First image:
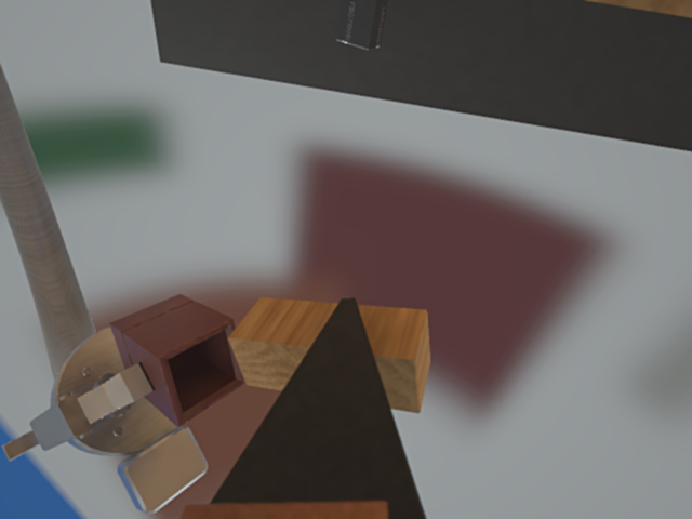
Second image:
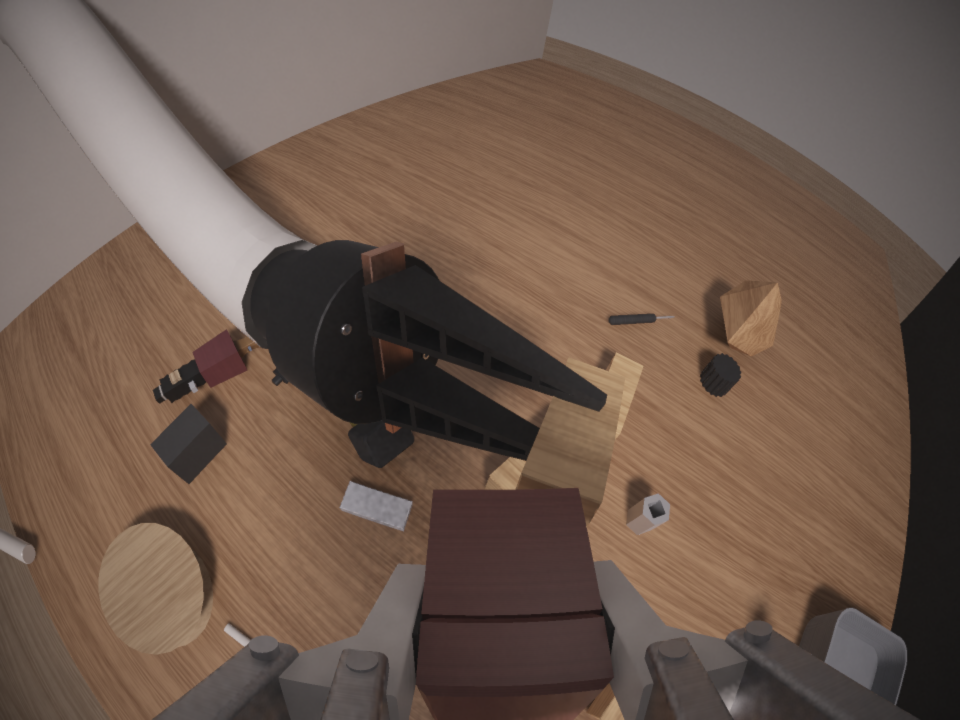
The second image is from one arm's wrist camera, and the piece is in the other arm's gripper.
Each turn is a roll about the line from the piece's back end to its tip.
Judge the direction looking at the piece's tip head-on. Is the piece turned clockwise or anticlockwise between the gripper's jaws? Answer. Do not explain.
clockwise
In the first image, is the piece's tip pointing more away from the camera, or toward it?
away
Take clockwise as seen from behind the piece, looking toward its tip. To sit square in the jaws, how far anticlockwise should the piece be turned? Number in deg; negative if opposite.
-10
